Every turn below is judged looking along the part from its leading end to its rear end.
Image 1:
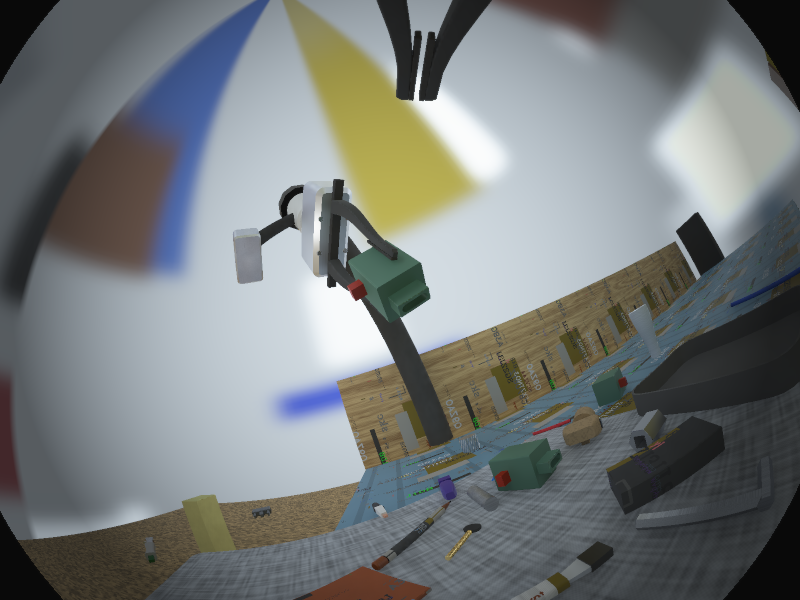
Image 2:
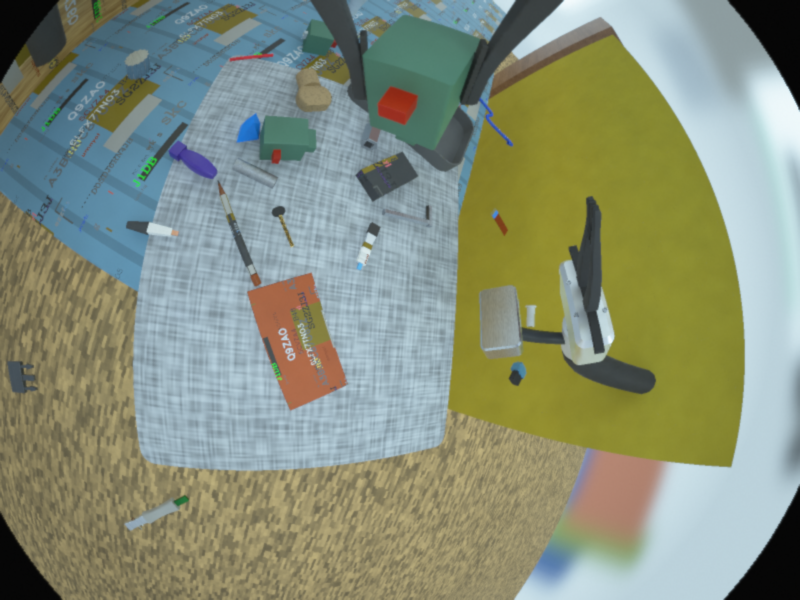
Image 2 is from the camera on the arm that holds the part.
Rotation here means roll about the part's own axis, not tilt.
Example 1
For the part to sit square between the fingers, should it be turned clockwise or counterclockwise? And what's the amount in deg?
clockwise, 25°
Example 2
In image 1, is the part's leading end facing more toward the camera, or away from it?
toward
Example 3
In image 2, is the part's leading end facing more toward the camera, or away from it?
away
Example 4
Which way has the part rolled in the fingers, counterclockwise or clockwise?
counterclockwise
